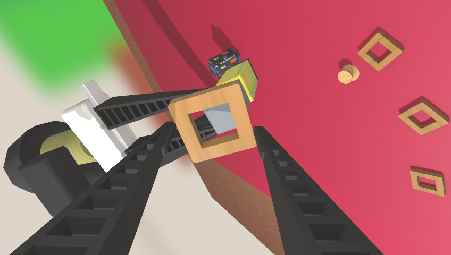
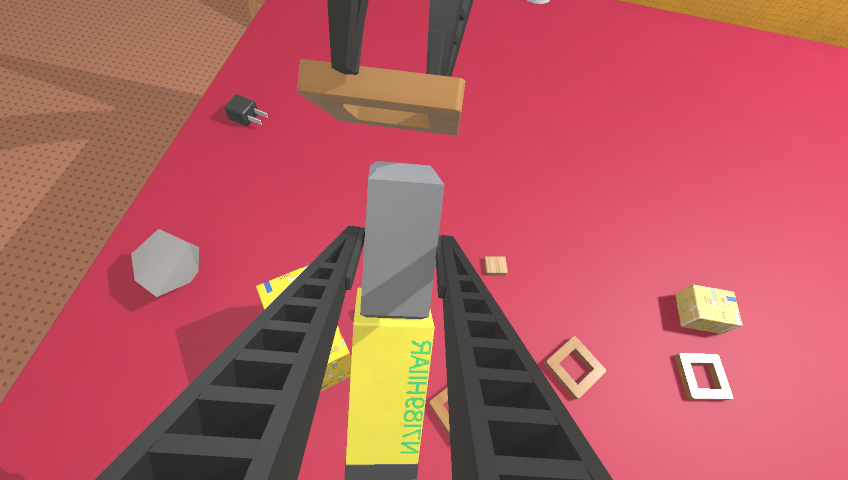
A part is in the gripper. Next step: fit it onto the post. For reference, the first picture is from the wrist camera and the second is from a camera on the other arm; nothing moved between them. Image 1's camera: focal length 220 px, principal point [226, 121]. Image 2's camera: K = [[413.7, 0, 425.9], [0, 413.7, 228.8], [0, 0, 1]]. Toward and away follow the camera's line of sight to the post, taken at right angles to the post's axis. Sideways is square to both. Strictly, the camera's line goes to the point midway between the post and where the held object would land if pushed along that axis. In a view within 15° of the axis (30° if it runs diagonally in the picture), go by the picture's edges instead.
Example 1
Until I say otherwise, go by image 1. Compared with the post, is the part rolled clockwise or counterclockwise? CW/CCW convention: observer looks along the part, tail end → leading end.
clockwise
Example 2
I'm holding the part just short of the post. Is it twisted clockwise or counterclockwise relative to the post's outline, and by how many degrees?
Clockwise, 11 degrees.
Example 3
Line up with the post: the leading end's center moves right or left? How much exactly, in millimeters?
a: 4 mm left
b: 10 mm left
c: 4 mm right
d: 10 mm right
c
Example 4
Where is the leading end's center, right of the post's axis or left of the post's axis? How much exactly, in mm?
4 mm left
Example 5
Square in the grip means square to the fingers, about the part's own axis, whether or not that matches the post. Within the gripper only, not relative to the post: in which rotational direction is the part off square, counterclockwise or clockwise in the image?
Counterclockwise
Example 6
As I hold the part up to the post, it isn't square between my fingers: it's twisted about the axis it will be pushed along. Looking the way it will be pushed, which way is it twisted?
Counterclockwise
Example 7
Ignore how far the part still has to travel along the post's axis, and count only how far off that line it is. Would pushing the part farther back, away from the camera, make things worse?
No
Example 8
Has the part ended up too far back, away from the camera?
No
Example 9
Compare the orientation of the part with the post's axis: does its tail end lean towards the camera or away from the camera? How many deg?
8° towards
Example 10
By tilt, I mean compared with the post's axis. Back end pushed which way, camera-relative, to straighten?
Away from the camera.
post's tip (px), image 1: [222, 118]
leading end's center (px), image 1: [214, 120]
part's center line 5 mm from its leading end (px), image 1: [214, 124]
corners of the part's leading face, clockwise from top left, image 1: [169, 100], [238, 79], [255, 139], [194, 156]
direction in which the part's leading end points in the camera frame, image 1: [-0.02, -0.43, 0.90]
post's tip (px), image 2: [405, 168]
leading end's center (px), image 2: [389, 117]
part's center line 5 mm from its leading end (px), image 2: [391, 99]
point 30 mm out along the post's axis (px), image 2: [414, 60]
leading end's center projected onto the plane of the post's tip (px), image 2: [385, 165]
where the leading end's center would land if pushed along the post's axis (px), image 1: [219, 110]
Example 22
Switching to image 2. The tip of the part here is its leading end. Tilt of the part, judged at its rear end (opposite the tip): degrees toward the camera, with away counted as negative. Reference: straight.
-12°
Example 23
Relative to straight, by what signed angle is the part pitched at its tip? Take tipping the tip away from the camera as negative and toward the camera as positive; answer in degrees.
+12°
